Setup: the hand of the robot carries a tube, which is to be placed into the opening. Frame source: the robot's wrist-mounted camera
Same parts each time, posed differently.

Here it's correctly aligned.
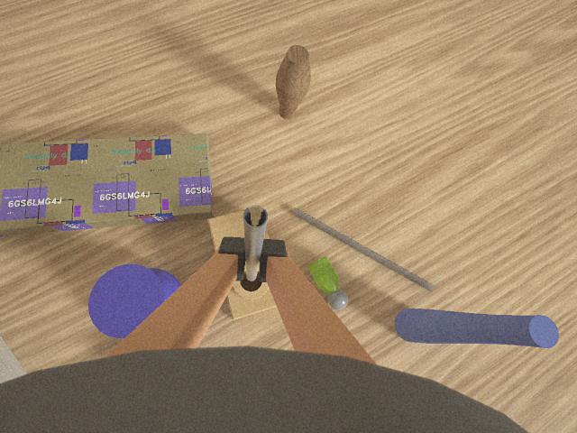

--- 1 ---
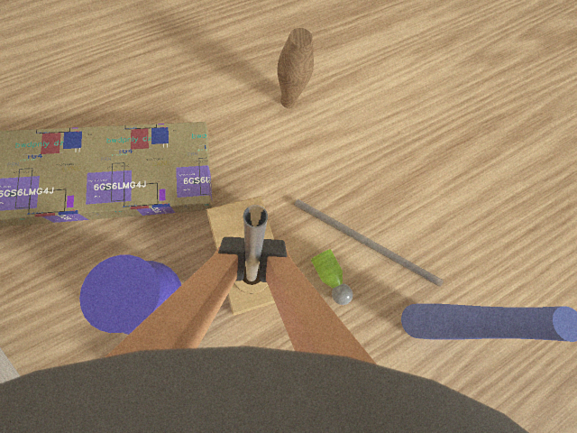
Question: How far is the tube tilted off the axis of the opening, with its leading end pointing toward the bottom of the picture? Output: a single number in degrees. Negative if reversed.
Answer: 0
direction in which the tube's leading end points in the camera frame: [-0.11, 0.29, 0.95]

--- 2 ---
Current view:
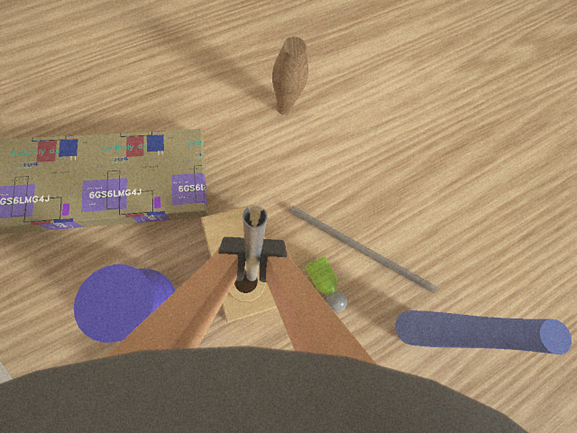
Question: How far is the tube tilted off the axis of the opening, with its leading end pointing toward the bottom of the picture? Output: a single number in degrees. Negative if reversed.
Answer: 0
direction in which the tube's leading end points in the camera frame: [-0.10, 0.29, 0.95]

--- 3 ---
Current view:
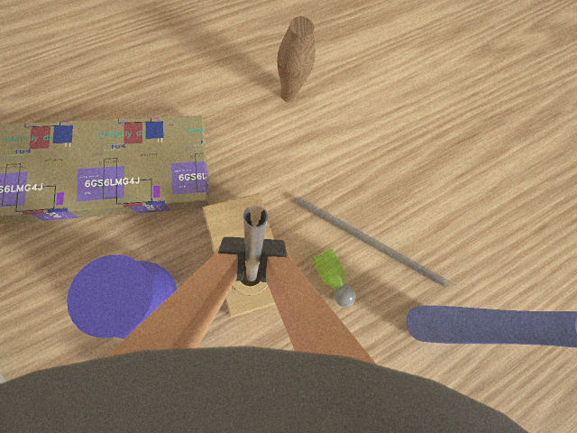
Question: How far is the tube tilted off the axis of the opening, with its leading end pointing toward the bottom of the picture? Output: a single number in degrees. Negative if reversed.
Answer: 0
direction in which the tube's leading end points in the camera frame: [-0.11, 0.29, 0.95]

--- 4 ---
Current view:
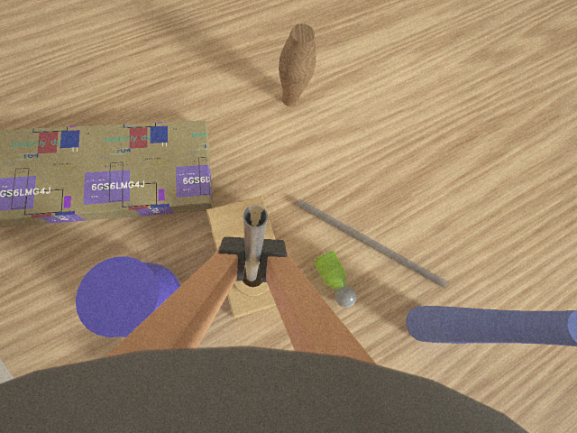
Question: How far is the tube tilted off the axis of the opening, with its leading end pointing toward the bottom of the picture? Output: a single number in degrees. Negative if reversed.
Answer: 0
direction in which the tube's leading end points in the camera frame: [-0.11, 0.29, 0.95]

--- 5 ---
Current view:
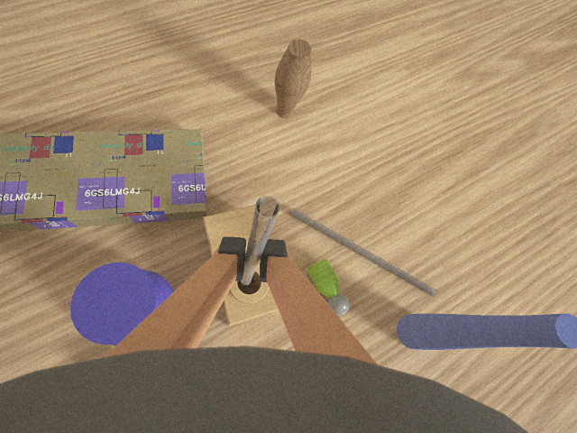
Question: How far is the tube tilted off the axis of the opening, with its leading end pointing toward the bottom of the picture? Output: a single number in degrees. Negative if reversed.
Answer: 0
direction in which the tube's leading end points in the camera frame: [-0.15, 0.33, 0.93]
